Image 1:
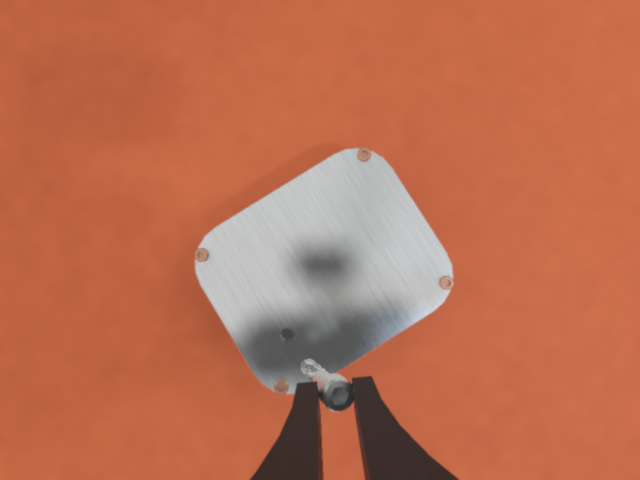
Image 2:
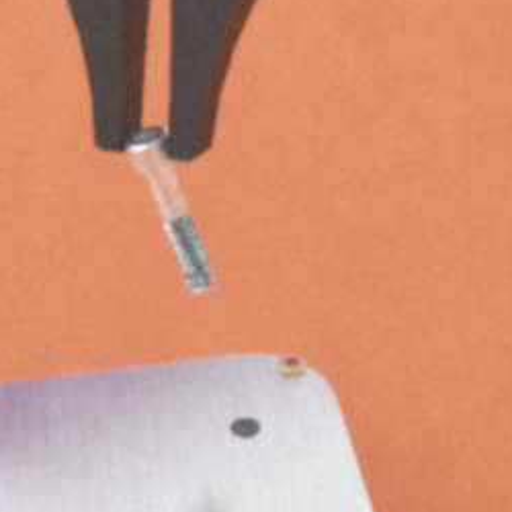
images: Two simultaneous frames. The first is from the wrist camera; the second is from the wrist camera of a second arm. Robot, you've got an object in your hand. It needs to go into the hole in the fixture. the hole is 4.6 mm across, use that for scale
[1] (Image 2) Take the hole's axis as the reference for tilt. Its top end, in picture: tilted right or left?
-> left
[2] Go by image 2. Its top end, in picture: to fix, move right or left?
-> right
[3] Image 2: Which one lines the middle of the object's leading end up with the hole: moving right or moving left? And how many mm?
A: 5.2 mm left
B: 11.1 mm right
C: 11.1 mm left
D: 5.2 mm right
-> D
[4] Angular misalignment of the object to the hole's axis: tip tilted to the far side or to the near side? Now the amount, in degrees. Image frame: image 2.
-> 5° to the near side
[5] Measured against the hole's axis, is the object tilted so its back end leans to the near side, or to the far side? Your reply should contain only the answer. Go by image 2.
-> Far side
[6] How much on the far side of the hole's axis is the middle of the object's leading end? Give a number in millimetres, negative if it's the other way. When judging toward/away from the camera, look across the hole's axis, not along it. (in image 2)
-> 6.3
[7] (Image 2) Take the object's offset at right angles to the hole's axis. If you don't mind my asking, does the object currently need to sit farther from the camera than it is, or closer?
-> closer
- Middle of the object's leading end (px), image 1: [308, 367]
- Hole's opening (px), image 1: [286, 335]
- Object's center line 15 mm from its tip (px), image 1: [325, 382]
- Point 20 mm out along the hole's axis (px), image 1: [278, 350]
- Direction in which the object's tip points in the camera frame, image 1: [-0.27, 0.10, 0.96]
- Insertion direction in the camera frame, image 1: [0.01, 0.06, 1.00]
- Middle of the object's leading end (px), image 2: [202, 283]
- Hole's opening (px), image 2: [245, 427]
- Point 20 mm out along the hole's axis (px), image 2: [241, 318]
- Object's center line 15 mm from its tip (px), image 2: [167, 193]
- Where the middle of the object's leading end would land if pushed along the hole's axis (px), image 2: [208, 401]
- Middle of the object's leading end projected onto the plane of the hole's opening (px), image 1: [311, 347]
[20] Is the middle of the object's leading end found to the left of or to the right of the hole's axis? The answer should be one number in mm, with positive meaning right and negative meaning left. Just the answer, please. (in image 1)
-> 7.4
